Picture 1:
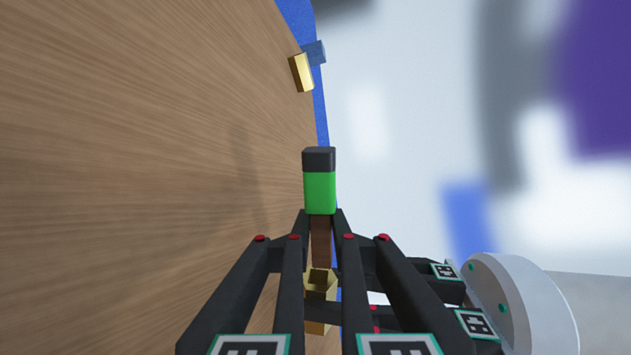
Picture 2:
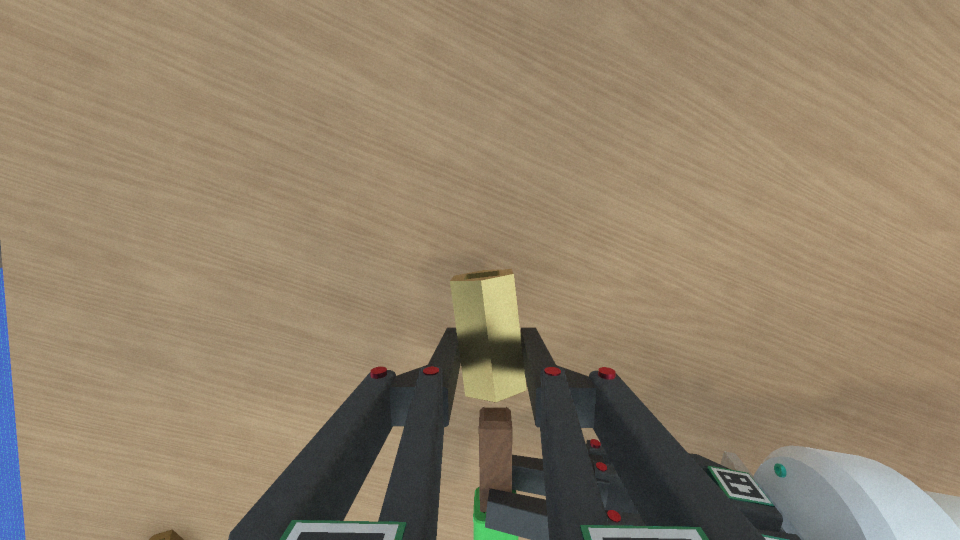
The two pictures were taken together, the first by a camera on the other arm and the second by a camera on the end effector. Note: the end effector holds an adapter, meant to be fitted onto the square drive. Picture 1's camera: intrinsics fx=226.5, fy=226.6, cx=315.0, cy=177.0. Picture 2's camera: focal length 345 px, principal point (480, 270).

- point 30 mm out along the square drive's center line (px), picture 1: (323, 299)
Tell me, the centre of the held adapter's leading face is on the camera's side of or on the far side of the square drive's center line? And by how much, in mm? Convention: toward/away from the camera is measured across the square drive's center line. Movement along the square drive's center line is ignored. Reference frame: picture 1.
0.2 mm to the far side
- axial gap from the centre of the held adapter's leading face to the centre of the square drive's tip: 10.4 mm
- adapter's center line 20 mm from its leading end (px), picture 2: (489, 337)
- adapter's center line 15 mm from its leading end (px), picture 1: (317, 292)
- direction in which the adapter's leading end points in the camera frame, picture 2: [0.12, 0.98, 0.13]
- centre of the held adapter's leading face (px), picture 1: (318, 276)
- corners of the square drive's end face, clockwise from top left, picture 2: (482, 406), (508, 406), (509, 422), (481, 422)
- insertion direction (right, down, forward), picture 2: [0.01, 0.98, 0.20]
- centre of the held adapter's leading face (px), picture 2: (495, 385)
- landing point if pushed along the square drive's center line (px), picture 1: (317, 264)
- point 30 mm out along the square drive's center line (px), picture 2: (495, 342)
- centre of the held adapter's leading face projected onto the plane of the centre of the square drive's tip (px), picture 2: (495, 409)
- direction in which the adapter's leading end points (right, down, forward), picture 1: [0.02, -0.91, -0.41]
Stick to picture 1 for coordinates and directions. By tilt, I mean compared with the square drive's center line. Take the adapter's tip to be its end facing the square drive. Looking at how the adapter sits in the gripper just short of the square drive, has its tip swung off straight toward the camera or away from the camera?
Its tip has swung 7° toward the camera.
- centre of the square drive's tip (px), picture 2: (495, 414)
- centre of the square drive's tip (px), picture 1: (322, 264)
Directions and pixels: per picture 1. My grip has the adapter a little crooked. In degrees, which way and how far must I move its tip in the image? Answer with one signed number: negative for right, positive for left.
3°
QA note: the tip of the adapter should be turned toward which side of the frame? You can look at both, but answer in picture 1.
Left
